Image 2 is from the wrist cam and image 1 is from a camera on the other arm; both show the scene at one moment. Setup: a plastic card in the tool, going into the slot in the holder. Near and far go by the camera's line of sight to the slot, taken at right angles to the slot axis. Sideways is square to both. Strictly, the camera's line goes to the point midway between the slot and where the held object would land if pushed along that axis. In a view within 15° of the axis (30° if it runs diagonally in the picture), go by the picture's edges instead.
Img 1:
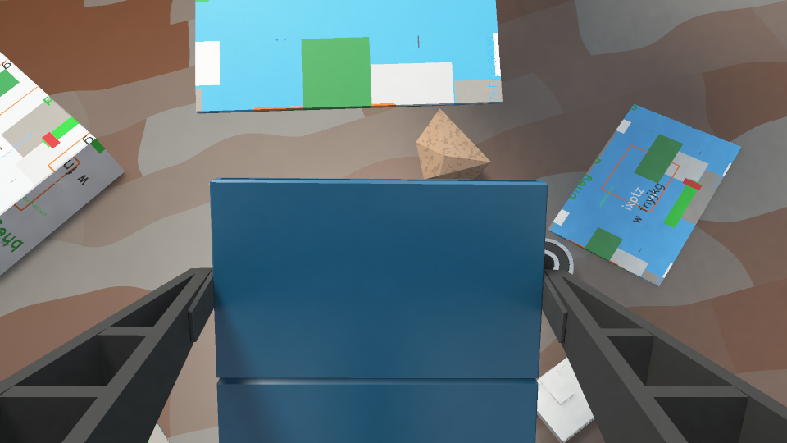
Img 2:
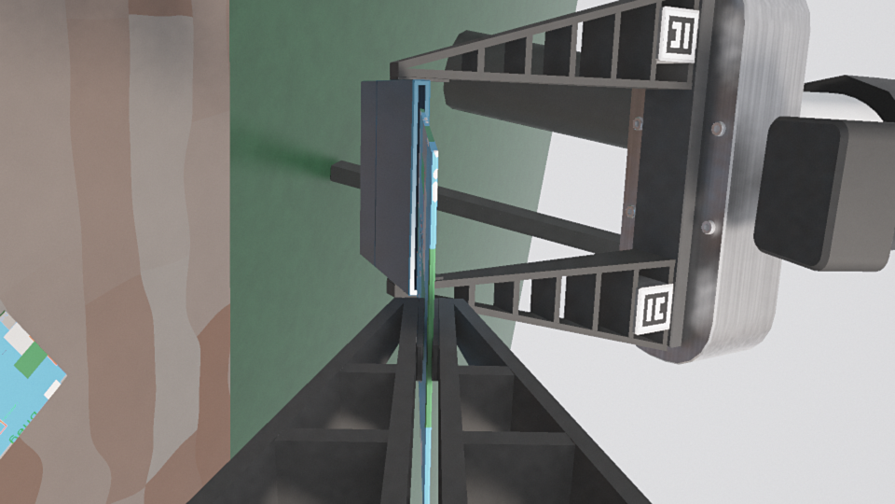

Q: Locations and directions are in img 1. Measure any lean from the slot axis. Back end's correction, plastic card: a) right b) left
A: a

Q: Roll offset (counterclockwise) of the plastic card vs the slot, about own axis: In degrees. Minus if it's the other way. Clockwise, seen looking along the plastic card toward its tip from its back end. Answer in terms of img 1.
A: 1

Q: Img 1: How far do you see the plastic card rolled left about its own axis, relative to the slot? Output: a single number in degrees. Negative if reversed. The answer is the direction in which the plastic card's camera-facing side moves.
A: -1

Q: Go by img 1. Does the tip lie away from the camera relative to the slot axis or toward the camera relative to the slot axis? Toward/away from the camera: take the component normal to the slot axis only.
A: Away

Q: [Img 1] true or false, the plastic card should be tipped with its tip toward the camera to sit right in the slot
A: false

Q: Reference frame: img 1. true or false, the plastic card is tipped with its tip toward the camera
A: true
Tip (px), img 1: (350, 108)
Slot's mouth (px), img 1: (379, 179)
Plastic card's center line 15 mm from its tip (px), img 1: (347, 27)
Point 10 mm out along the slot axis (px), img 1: (380, 121)
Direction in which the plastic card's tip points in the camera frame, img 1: [0.04, 0.99, -0.14]
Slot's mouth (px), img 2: (419, 190)
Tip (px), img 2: (419, 217)
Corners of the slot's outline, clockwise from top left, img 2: (418, 86), (425, 86), (420, 289), (413, 289)
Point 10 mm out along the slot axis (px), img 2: (431, 195)
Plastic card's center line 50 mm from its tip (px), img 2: (424, 272)
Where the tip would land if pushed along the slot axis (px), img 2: (405, 210)
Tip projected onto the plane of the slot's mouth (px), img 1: (350, 177)
